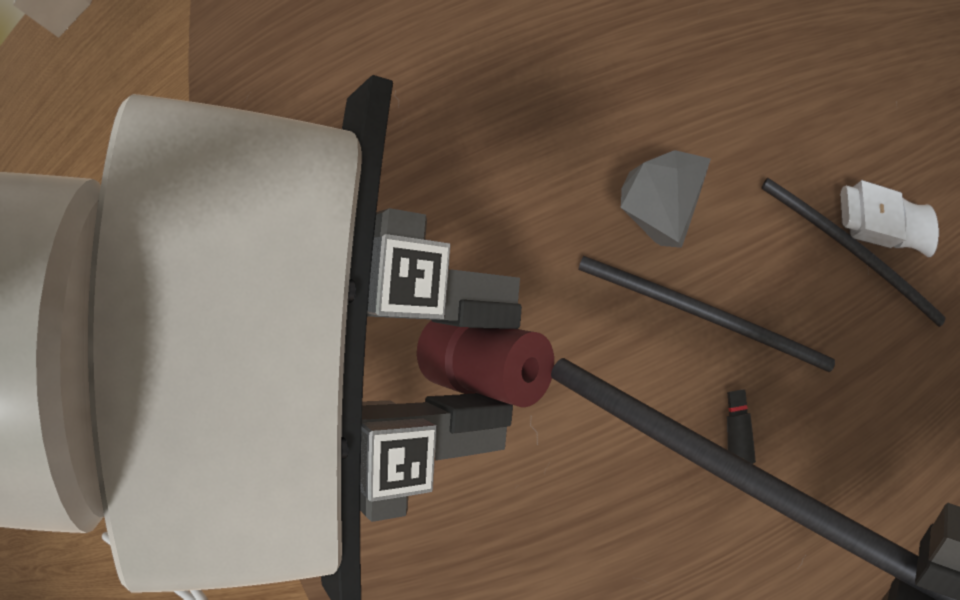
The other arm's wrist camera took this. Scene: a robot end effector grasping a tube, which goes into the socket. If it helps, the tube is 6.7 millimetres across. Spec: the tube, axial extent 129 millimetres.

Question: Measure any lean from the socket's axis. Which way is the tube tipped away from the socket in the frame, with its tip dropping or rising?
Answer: rising
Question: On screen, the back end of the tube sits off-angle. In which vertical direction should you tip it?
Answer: Up
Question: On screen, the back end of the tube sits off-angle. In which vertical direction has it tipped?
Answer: Down
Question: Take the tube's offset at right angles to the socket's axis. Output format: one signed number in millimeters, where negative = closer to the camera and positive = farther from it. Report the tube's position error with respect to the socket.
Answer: 10.6
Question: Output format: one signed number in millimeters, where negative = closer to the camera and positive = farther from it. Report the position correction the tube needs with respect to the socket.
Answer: -10.6
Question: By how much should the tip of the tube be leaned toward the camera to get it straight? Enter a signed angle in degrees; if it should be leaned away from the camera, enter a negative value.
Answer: -9°
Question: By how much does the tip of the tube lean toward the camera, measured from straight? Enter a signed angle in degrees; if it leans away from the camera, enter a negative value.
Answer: 9°
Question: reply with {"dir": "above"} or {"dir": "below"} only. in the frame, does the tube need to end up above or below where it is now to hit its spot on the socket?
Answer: {"dir": "below"}
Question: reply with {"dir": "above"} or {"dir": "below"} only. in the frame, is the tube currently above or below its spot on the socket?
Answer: {"dir": "above"}
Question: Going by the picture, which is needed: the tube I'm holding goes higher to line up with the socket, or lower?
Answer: lower
